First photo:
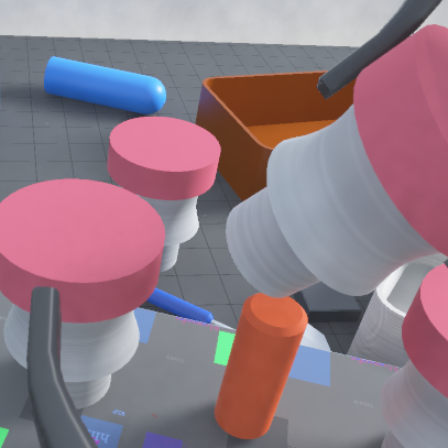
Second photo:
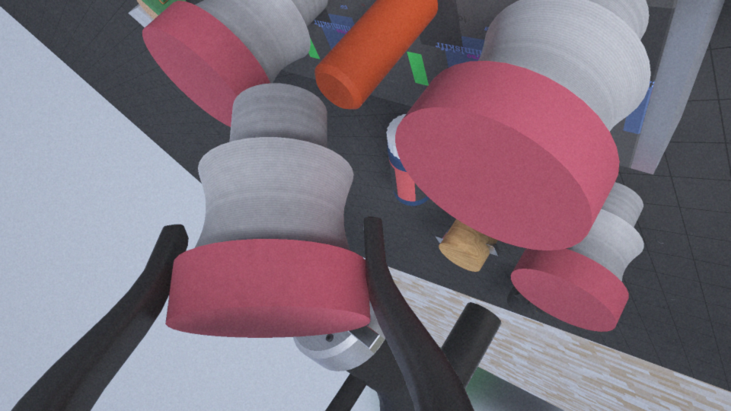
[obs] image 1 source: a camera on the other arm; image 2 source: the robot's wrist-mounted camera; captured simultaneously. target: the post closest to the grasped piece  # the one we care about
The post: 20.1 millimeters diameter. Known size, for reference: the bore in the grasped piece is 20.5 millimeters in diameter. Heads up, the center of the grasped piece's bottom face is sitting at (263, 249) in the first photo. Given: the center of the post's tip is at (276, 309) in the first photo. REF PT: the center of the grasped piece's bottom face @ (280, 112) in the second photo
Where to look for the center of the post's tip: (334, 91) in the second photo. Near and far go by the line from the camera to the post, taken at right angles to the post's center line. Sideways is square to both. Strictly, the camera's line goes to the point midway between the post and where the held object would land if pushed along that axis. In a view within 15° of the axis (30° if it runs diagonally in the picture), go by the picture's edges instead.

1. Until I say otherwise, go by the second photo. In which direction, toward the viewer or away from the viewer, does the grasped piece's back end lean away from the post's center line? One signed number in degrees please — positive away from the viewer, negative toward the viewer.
-20
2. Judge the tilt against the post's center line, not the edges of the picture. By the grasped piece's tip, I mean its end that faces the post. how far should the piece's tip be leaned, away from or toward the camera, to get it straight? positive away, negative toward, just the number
-20°
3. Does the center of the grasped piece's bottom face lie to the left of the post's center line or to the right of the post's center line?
Left
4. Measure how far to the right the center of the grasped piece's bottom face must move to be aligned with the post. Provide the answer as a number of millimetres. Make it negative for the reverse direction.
+9
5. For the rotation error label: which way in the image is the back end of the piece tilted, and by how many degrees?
Right, 32°
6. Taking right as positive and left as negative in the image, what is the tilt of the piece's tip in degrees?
-32°
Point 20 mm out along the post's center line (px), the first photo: (292, 258)
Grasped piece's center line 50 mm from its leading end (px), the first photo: (413, 168)
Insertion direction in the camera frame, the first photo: [-0.08, 0.77, 0.63]
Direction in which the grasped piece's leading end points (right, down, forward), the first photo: [-0.56, 0.38, 0.74]
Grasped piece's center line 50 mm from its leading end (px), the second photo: (274, 256)
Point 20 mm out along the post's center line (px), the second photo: (298, 132)
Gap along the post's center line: 18 mm
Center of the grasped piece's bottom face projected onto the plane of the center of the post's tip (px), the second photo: (312, 76)
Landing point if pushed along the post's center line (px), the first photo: (251, 294)
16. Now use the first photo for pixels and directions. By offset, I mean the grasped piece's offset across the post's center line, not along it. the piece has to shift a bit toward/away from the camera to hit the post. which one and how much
toward, 3 mm
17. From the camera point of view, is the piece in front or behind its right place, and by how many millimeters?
Behind, 3 mm
